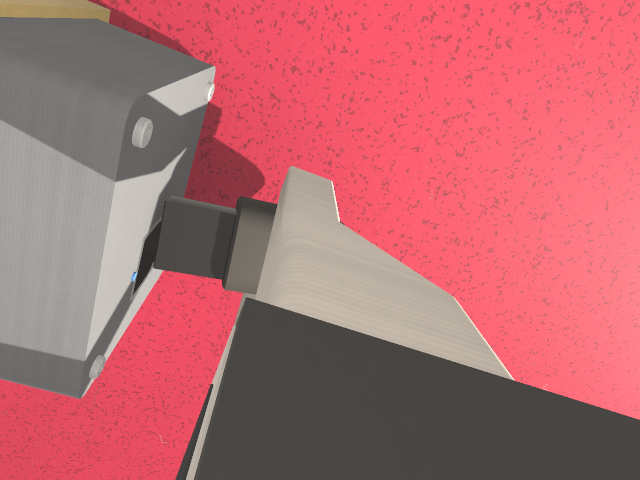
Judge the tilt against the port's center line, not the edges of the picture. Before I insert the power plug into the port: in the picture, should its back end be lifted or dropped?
Dropped
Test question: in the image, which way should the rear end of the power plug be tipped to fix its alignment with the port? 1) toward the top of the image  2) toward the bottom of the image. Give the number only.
2
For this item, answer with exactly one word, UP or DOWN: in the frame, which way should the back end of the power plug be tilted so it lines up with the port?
DOWN
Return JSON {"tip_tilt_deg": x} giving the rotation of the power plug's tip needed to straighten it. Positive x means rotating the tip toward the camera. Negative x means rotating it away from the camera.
{"tip_tilt_deg": -4}
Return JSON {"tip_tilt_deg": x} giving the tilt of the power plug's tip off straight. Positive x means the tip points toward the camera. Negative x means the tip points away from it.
{"tip_tilt_deg": 4}
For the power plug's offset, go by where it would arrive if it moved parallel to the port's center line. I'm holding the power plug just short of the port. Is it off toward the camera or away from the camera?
It's off toward the camera.
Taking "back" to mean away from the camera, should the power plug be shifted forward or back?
back
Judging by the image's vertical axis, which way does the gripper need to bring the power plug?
Down
